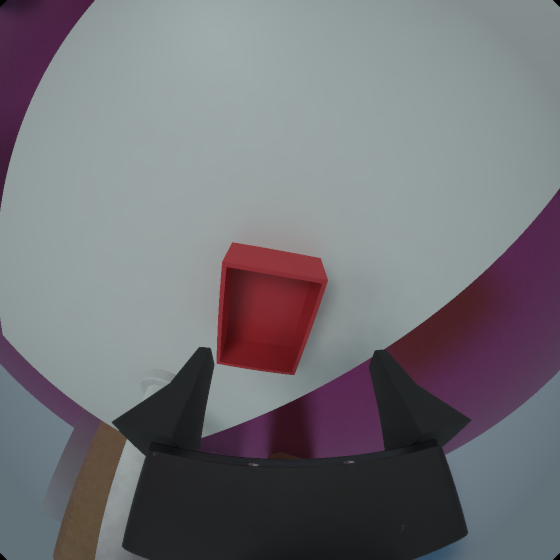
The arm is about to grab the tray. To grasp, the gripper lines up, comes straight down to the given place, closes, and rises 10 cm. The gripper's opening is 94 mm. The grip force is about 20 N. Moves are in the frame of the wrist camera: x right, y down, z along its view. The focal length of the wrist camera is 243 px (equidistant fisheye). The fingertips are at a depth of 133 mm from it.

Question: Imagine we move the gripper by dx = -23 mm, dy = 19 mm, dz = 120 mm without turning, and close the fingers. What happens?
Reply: A finger hits the tray on the way in.

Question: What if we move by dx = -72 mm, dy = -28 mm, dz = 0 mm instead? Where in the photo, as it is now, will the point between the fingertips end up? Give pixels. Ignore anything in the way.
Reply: (171, 310)

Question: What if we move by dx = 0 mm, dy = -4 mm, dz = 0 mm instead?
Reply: (294, 354)

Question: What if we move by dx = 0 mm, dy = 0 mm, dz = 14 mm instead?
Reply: (292, 352)

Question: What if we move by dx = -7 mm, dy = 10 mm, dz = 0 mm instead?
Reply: (280, 376)
